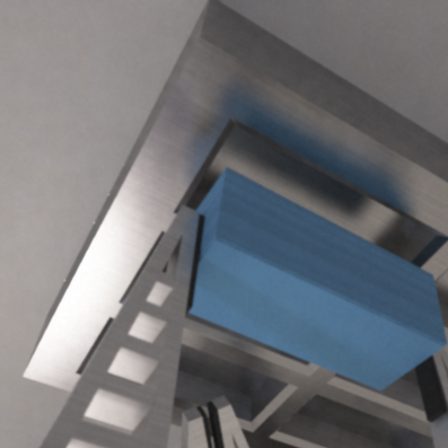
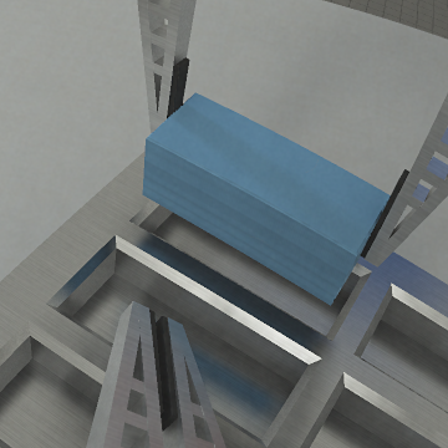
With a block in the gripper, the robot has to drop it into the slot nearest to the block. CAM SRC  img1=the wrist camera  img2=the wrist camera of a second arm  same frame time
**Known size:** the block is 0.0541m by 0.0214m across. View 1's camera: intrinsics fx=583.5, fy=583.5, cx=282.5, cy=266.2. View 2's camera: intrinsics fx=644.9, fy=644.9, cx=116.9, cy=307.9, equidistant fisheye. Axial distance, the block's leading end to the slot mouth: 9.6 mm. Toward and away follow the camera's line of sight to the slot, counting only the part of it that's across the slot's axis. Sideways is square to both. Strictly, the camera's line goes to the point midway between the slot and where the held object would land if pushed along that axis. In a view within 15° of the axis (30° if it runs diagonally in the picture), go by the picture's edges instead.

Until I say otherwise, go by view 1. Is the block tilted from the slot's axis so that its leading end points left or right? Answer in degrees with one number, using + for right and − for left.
3
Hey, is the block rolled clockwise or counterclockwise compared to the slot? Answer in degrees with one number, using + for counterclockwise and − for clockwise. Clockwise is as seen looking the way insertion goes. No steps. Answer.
-1
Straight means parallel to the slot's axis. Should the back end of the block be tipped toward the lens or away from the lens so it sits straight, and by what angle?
Toward the lens, 4°
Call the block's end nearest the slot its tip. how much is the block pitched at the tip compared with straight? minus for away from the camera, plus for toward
+4°
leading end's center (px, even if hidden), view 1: (309, 253)
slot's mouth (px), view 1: (315, 225)
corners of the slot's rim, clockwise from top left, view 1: (234, 129), (439, 240), (378, 300), (184, 210)
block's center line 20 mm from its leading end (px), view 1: (309, 322)
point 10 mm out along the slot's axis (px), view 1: (317, 252)
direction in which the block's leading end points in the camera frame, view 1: [0.03, -0.71, 0.70]
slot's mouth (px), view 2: (253, 245)
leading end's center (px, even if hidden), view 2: (255, 221)
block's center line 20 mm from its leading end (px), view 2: (270, 166)
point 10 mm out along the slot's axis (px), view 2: (262, 219)
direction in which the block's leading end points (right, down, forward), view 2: [-0.01, 0.51, 0.86]
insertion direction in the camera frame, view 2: [-0.06, 0.58, 0.82]
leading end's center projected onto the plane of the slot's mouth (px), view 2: (247, 246)
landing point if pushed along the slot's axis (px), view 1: (307, 227)
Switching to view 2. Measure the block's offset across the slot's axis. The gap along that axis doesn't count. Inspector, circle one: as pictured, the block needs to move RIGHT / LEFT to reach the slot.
Right
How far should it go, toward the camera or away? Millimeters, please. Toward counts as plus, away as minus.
-1 mm
